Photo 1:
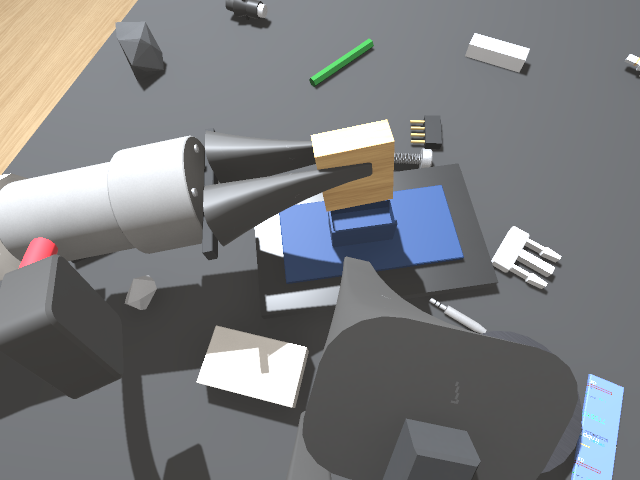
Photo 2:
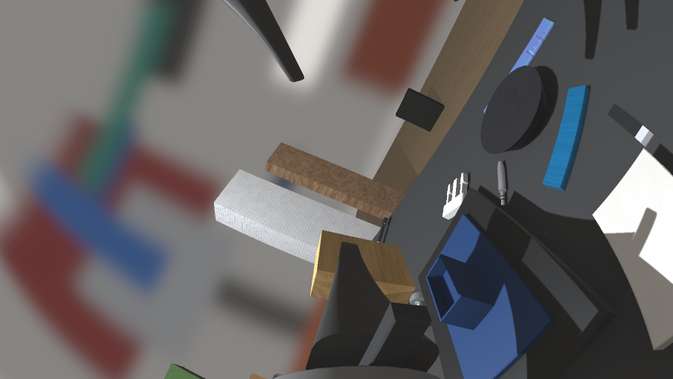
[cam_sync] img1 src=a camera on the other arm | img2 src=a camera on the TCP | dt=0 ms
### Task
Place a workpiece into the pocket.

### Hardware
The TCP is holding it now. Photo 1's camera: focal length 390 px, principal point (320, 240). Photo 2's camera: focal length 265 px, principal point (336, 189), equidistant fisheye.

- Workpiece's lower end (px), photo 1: (357, 195)
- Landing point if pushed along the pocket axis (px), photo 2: (443, 290)
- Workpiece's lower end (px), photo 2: (401, 276)
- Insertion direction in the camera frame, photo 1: [0.04, 0.40, 0.91]
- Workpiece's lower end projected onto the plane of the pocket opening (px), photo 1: (355, 216)
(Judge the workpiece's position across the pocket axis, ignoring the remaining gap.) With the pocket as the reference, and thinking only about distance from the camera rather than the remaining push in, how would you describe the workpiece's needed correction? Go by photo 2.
Further from the camera
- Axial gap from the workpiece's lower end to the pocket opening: 32.1 mm
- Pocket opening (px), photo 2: (441, 285)
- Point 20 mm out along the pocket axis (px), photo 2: (416, 277)
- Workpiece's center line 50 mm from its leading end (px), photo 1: (351, 141)
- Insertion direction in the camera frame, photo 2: [0.92, 0.38, 0.03]
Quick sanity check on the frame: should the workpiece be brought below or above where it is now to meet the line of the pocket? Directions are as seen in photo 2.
Above
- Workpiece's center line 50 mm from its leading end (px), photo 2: (321, 261)
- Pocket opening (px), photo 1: (362, 215)
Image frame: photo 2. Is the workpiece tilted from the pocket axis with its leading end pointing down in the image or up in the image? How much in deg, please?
Up, 9°
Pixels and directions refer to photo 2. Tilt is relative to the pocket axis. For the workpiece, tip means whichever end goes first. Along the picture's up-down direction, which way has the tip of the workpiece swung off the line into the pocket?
Upward
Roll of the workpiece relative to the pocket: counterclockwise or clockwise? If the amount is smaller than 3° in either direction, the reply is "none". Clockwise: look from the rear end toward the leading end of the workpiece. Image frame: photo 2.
none
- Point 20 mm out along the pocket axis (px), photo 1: (363, 202)
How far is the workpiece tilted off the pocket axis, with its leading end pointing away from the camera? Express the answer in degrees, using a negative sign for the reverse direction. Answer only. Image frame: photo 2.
0
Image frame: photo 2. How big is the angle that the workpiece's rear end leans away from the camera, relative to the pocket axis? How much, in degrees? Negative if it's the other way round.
0
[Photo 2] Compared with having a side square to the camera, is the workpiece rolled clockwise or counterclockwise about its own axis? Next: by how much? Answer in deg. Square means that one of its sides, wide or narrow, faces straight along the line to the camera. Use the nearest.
Clockwise, 33°
